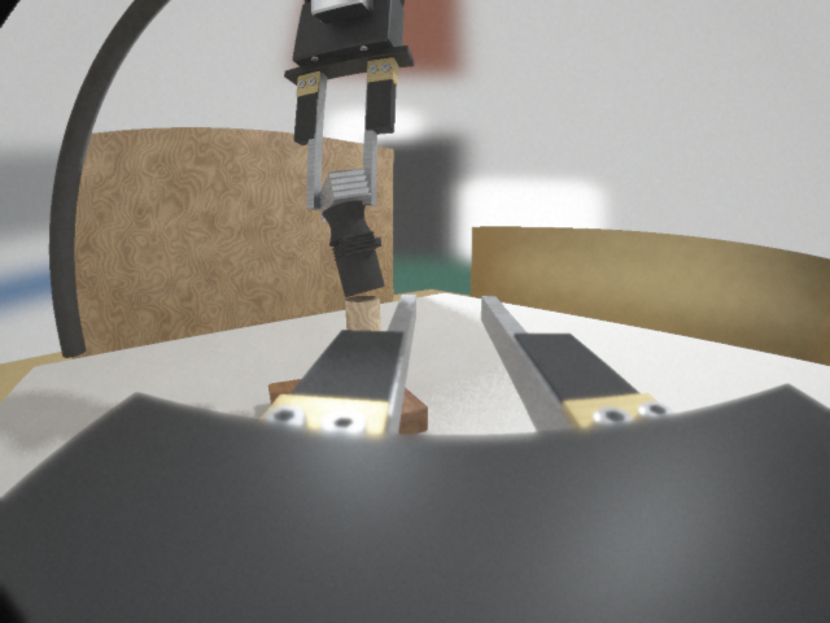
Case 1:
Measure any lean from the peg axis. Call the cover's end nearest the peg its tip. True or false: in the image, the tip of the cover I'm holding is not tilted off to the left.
True
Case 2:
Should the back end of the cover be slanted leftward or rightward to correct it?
It should be slanted rightward.
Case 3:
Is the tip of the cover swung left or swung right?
It's swung right.
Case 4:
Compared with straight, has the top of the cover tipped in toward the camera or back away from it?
It has tipped 10 degrees back away from the camera.
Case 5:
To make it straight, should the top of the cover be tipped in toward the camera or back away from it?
It should be tipped 10 degrees in toward the camera.
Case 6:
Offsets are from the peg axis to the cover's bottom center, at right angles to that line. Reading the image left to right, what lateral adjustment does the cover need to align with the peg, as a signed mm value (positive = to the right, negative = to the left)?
-1.8 mm
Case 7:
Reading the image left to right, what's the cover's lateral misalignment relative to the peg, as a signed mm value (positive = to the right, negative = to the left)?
+1.8 mm
